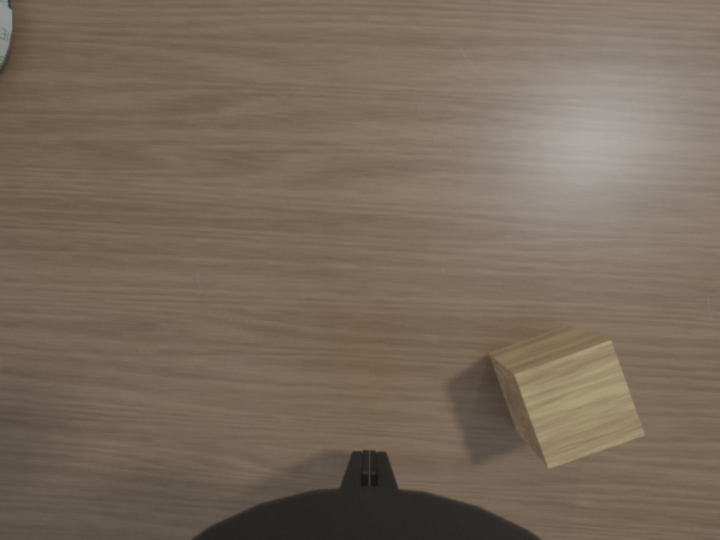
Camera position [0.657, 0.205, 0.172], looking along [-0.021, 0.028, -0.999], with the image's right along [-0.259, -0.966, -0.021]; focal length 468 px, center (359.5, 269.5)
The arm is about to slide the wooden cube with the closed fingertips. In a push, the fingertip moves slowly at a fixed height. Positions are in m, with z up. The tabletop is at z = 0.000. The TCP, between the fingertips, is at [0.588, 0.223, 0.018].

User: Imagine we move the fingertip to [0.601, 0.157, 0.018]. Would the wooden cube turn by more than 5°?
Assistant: Yes.
